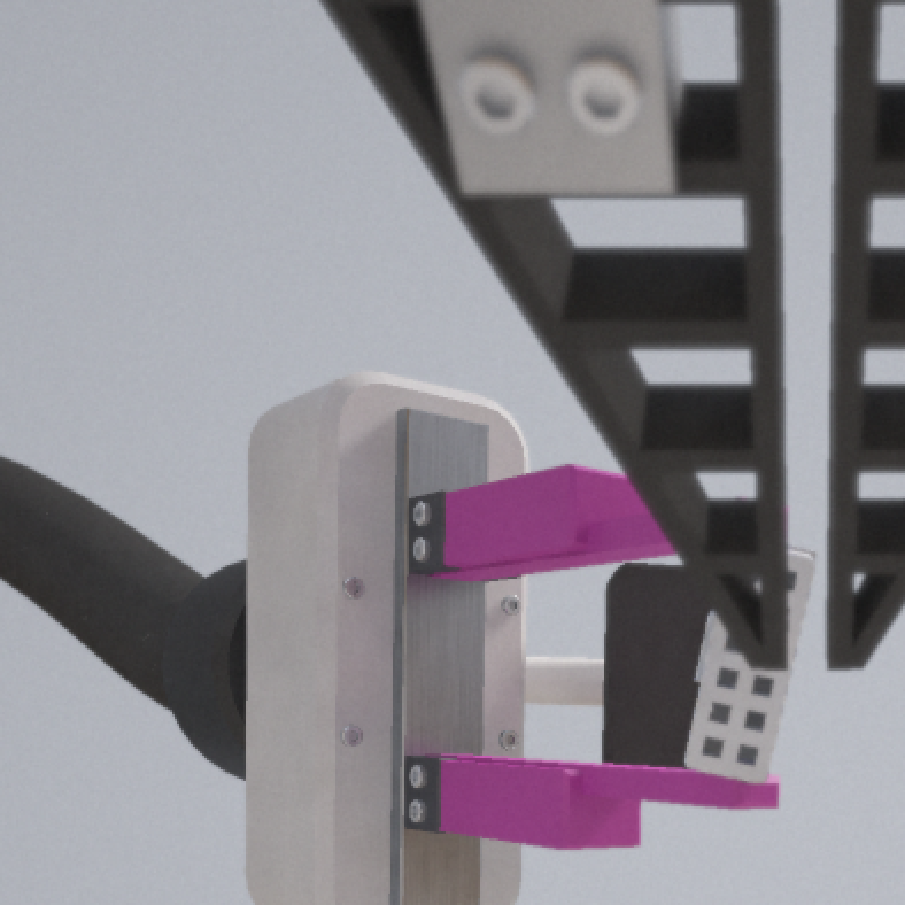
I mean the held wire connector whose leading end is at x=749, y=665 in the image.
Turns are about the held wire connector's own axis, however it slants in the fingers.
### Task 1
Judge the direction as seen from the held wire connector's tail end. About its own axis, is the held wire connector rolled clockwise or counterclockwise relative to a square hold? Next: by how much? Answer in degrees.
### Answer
counterclockwise, 11°
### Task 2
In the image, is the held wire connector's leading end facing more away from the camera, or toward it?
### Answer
toward
